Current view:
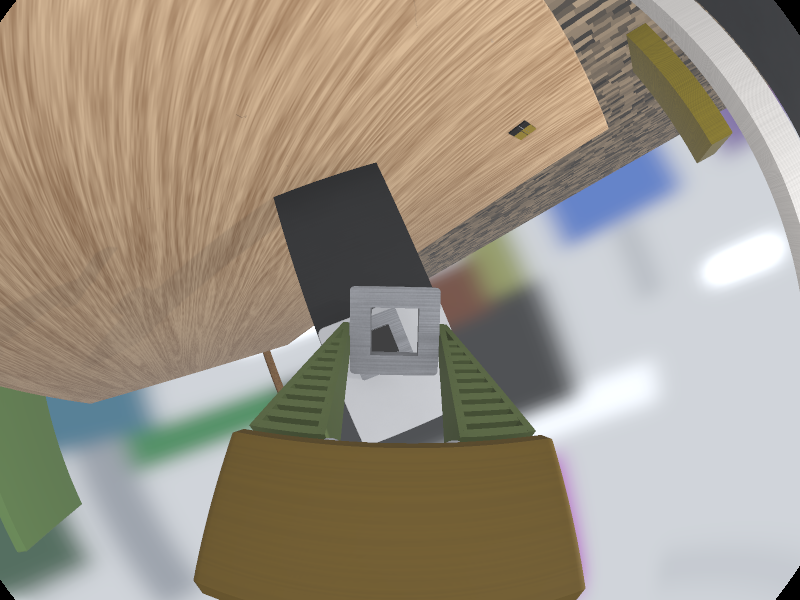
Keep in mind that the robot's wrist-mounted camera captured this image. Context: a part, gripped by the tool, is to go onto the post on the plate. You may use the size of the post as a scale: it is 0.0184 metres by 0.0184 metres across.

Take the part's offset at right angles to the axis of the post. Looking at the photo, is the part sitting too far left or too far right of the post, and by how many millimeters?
Too far right, 5 mm
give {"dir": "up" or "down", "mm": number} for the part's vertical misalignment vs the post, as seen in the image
{"dir": "up", "mm": 5}
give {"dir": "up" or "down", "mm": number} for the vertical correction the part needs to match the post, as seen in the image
{"dir": "down", "mm": 5}
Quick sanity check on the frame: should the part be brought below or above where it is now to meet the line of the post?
Below
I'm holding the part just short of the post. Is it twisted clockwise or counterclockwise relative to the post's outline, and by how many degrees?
Clockwise, 22.6 degrees.
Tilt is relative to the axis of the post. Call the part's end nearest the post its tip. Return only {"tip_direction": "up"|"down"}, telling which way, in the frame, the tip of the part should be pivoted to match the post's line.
{"tip_direction": "down"}
